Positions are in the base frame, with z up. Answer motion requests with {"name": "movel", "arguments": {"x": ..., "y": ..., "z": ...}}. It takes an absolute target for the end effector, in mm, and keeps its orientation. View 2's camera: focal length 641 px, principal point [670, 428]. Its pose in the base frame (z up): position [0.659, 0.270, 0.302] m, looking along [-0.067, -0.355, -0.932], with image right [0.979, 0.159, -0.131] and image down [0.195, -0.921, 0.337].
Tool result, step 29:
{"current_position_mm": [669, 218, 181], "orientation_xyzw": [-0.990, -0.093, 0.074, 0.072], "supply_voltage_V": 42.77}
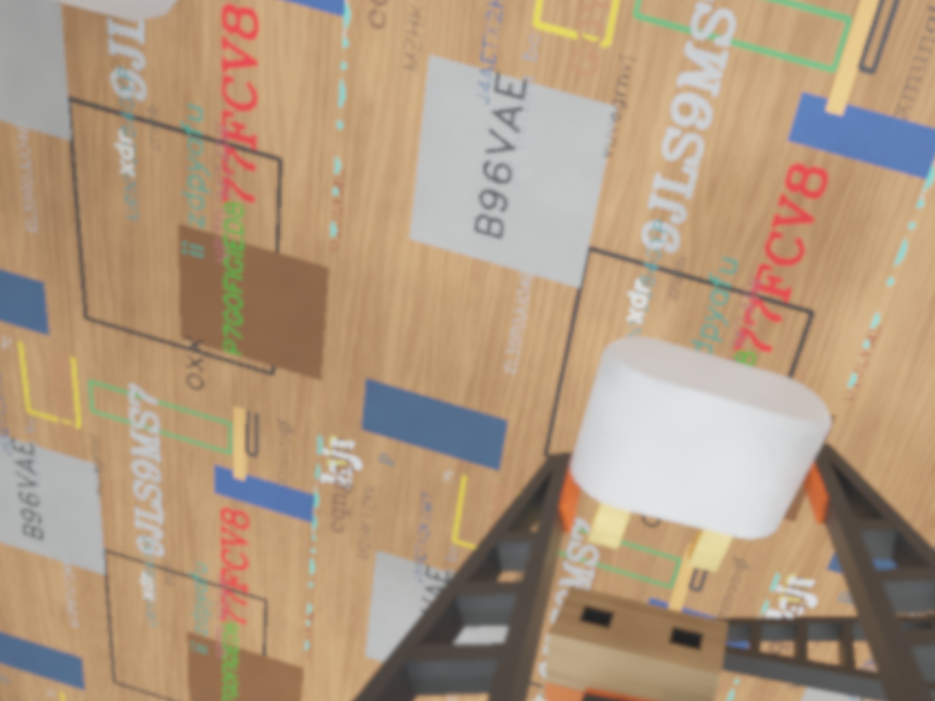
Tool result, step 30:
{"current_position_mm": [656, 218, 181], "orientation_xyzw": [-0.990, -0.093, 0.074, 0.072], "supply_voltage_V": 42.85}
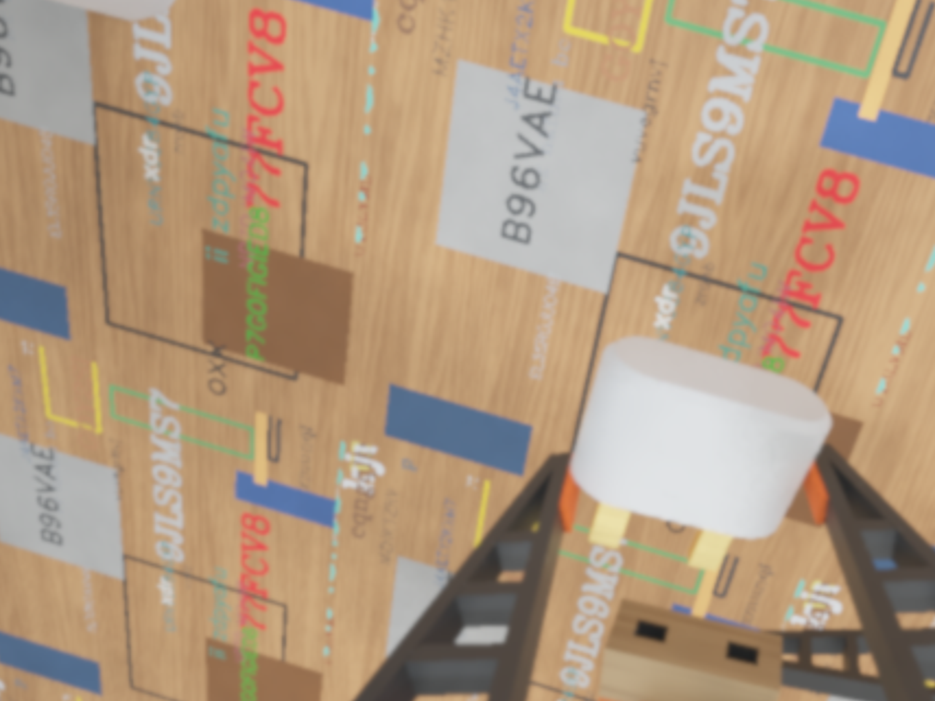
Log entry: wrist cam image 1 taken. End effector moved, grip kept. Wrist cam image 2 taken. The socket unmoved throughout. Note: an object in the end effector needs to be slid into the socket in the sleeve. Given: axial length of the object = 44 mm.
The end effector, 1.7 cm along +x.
{"name": "movel", "arguments": {"x": 673, "y": 218, "z": 181}}
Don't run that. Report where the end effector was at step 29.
[669, 218, 181]
